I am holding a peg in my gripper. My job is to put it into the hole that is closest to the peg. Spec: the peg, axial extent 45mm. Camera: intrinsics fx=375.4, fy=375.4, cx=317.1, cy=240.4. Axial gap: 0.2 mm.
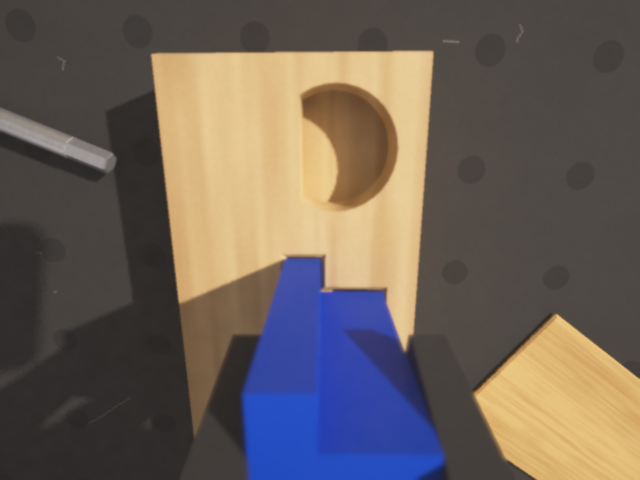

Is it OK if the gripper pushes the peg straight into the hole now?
Yes. It's lined up and straight, so guide it straight in.
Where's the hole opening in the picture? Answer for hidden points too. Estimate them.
(334, 303)
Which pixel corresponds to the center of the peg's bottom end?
(334, 303)
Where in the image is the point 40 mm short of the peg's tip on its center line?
(342, 442)
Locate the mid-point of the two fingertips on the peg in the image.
(337, 353)
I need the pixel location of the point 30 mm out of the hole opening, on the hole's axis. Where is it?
(338, 389)
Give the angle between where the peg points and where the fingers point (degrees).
18°
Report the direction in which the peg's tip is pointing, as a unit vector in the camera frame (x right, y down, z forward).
[0.02, -0.27, 0.96]
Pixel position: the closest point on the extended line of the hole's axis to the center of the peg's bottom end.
(334, 304)
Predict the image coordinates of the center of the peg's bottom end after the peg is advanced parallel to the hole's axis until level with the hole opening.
(334, 303)
